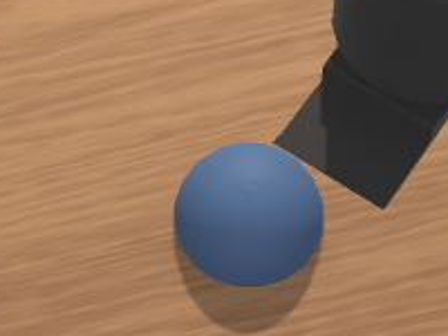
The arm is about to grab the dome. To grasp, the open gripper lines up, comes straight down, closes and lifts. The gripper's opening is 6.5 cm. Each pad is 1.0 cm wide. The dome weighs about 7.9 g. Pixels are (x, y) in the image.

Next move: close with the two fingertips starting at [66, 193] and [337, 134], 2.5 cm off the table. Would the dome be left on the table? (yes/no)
yes
